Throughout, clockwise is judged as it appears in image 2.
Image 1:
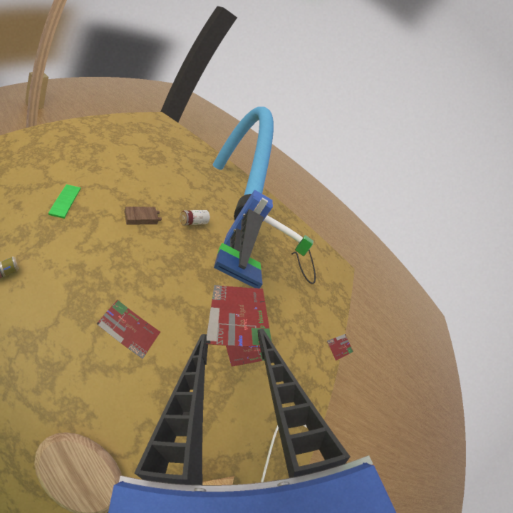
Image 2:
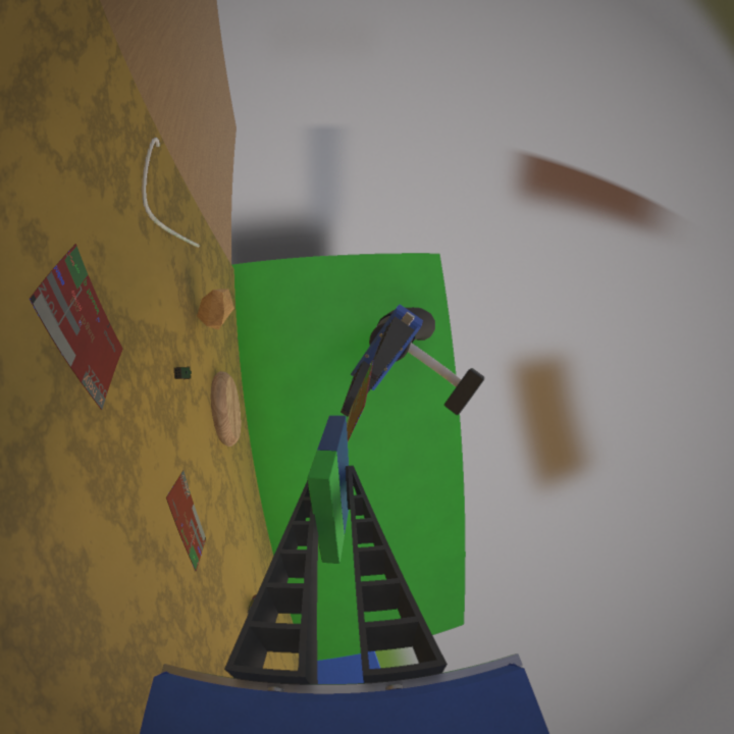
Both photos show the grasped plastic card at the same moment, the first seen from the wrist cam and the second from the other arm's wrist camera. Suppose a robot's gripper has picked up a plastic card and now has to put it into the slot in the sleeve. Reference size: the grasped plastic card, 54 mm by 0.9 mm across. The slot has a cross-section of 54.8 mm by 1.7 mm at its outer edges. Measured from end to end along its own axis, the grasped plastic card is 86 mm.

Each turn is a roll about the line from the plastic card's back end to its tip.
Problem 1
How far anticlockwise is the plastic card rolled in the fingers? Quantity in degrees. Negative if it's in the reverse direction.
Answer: 10
